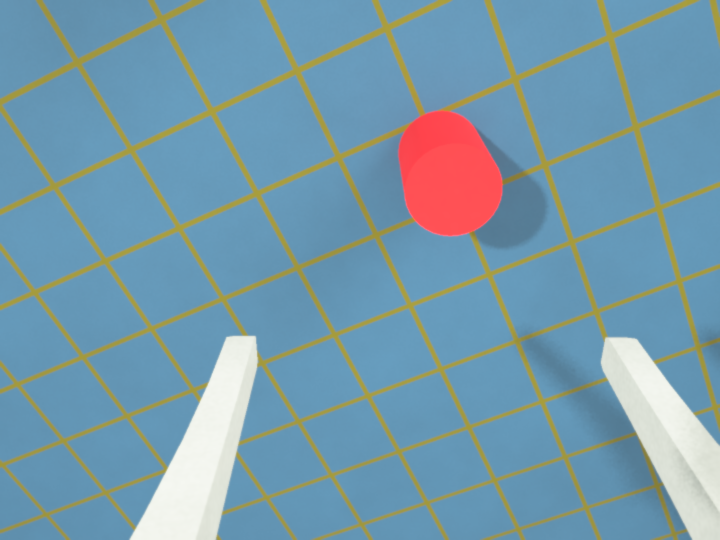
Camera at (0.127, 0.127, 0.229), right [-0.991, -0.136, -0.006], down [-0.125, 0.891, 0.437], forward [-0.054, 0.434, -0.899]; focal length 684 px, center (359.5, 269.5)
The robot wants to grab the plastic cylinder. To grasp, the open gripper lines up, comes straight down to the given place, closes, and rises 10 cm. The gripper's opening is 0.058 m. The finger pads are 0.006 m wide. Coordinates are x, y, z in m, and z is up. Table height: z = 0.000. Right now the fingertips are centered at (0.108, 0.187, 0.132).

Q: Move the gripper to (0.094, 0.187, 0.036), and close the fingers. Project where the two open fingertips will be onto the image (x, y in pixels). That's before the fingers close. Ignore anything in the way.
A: (348, 179) and (545, 180)

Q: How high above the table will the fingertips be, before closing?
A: 0.036 m

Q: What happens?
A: It's held firmly, and lifts cleanly.
